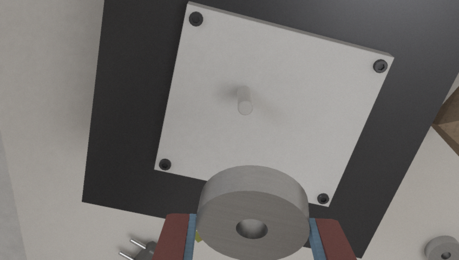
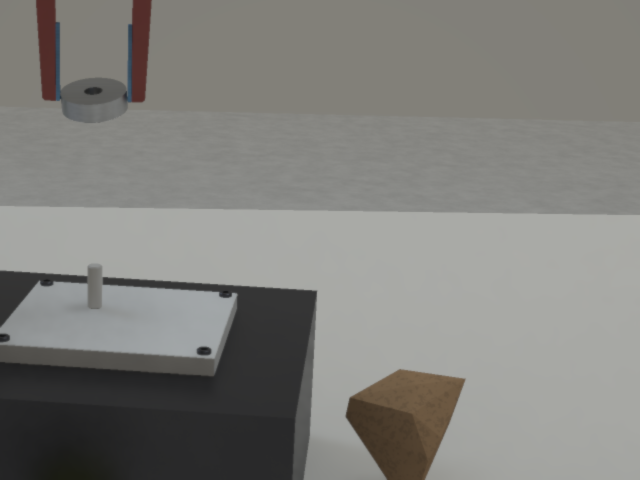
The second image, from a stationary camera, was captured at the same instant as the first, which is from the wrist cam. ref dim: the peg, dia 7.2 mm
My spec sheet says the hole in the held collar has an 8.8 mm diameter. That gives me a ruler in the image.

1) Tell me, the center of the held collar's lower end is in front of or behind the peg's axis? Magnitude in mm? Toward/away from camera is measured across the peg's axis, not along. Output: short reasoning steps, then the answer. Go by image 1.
Image 1: leading end at (253, 202), peg at (245, 108)
Image 2: leading end at (95, 109), peg at (94, 265)
Let g be the gap along the axis, d the offset away from image 1's camera, and s the offset to the right in image 1
s ≈ 0.4 mm
In image 1 it looks 27.5 mm out along the axis: 0.4 g + 0.92 d = 27.5
In image 2 it looks 74.5 mm out along the axis: 0.95 g - 0.3 d + 0.04 s = 74.5
Solving: g = 77.2 mm, d = -3.7 mm
So: 3.7 mm in front
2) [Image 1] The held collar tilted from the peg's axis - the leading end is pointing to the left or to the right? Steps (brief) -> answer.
Leading end at (253, 202)
10 mm back along its center line: (251, 231)
If it were straight, that would be at (255, 225)
The difference has a component of 4.4 px to the left
At about 3.69 px/mm, that's 4.4 / 3.69 = 1.2 mm
Its back end leans asin(1.2 / 10) = 7° that way, so its leading end points to the right
So: right
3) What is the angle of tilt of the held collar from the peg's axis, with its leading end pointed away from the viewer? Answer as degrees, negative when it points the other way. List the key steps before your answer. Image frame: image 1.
If it were straight, the held collar would be seen about 36° from end-on
It's seen about 50° from end-on
Its back end leans 50 - 36 = 14° away from the viewer, so its leading end points toward the viewer
So: -14
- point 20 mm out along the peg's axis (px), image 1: (246, 127)
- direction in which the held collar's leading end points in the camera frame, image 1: [0.11, -0.64, 0.76]
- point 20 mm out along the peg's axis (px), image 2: (94, 226)
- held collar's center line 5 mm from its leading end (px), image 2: (94, 99)
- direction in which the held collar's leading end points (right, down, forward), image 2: [0.01, 0.86, 0.51]
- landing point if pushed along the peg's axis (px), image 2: (94, 263)
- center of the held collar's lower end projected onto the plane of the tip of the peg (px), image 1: (245, 102)
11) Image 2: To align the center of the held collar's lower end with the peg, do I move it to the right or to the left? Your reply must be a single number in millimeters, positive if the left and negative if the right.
0.0
